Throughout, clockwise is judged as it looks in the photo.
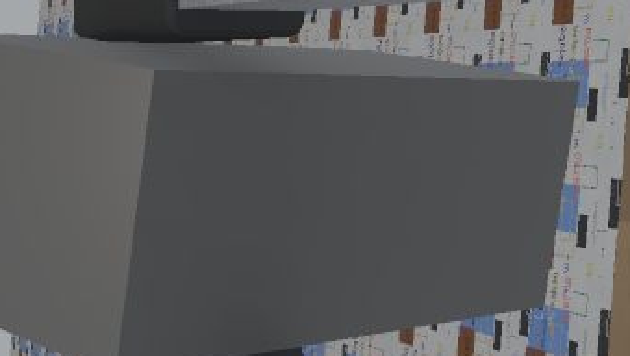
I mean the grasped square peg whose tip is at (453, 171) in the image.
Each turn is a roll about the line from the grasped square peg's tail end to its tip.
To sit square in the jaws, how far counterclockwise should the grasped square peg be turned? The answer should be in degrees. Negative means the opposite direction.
9
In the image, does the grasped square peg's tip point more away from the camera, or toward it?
away
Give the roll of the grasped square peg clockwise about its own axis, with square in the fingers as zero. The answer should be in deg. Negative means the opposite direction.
9
